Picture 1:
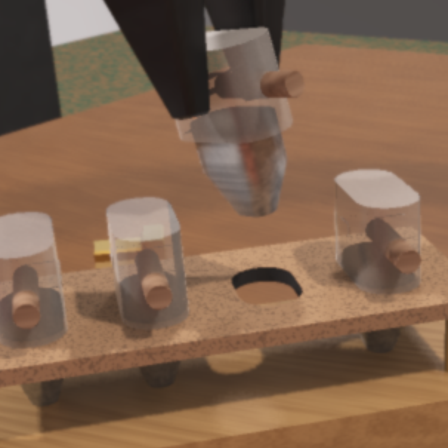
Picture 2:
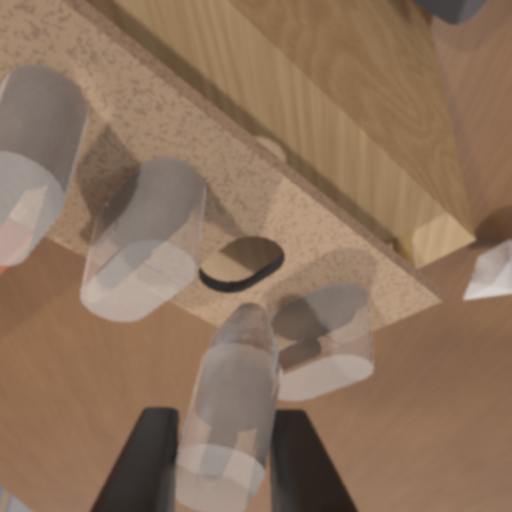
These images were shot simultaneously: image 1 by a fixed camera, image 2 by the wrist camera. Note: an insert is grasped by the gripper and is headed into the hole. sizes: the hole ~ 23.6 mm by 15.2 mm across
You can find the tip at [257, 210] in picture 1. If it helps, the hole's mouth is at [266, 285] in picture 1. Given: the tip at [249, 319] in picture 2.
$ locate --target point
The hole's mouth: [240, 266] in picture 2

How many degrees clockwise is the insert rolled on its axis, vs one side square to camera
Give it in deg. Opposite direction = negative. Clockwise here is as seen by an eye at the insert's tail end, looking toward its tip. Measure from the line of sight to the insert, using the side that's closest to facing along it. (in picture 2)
3.8
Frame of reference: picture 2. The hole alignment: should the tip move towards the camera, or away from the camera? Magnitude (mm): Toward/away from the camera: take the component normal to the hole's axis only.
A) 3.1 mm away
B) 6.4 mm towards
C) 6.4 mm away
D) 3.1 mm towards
A
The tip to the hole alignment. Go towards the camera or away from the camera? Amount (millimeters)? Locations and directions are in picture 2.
Away, 3.1 mm
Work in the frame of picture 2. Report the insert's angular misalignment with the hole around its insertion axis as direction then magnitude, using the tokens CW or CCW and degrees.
CCW 33.0
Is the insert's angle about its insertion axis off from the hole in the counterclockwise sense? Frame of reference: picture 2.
Yes.
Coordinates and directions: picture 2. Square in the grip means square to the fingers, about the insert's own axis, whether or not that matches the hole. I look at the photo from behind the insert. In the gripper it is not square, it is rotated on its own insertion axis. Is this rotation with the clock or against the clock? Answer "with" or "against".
with
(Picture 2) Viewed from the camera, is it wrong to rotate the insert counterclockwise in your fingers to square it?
No
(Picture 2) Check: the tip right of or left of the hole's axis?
Right
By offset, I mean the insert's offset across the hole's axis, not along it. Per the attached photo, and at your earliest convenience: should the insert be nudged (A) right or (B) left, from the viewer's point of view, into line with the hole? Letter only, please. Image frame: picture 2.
B
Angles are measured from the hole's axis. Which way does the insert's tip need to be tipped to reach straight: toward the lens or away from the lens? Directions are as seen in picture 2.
Toward the lens, by 8.5°.
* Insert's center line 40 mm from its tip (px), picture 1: [211, 42]
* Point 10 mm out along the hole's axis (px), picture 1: [263, 245]
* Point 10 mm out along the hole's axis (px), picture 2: [238, 300]
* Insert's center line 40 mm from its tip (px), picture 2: [214, 482]
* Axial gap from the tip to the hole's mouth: 17.4 mm
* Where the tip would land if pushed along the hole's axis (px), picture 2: [251, 258]
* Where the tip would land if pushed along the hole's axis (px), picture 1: [261, 279]
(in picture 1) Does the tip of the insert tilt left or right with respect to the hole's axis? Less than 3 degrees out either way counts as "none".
Right
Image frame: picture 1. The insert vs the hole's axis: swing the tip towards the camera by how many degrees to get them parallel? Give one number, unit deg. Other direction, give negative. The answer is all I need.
1.1
